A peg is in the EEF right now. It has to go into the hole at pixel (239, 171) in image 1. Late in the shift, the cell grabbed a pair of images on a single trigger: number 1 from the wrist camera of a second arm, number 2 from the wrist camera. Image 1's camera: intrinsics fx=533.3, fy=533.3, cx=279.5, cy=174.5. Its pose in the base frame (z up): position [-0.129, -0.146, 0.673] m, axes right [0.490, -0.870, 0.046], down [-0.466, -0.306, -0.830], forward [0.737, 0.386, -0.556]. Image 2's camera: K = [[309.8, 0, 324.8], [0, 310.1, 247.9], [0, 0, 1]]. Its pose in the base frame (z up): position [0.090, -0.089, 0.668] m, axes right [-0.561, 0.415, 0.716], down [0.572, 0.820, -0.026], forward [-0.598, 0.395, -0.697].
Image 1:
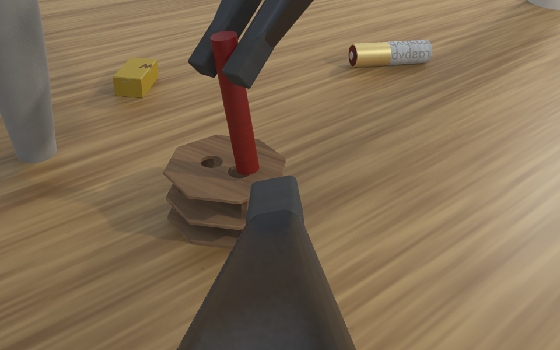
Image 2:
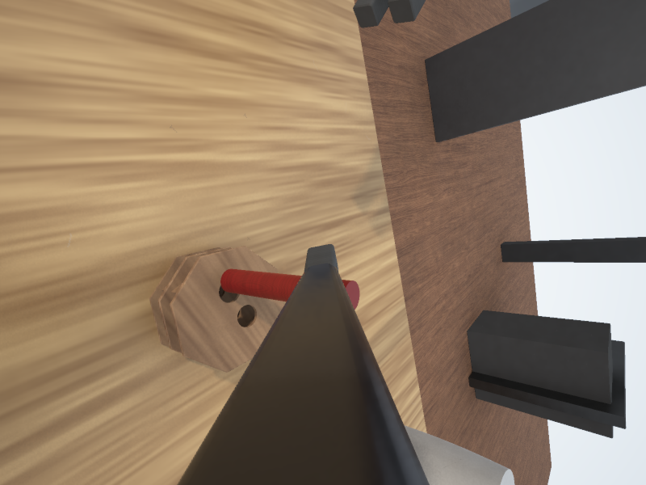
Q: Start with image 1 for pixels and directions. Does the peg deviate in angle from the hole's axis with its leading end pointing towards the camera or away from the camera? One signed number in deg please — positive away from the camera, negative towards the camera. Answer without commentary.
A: 1

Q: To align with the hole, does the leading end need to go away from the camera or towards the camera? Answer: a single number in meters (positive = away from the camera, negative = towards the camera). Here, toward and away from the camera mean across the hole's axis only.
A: 0.0040

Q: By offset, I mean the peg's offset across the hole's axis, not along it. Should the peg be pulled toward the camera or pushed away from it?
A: pushed

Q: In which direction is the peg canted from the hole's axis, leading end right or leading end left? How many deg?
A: Right, 9°

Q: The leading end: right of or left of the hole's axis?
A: Right
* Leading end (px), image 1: (247, 168)
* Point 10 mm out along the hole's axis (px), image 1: (239, 152)
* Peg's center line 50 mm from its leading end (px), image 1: (228, 63)
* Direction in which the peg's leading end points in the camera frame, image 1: [0.12, 0.81, 0.57]
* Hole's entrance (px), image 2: (229, 291)
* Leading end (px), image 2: (230, 280)
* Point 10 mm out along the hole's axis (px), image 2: (241, 292)
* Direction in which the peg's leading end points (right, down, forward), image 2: [-0.82, -0.02, 0.58]
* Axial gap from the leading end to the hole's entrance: 0.0044 m
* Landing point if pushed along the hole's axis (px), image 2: (225, 280)
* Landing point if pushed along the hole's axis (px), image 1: (247, 176)

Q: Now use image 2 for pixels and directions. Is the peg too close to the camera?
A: Yes.
